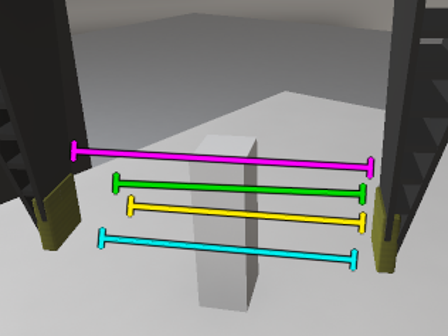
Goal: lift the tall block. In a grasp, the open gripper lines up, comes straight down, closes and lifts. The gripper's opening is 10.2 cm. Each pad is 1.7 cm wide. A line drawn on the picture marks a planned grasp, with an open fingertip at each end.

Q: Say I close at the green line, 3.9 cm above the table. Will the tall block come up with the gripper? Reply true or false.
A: true
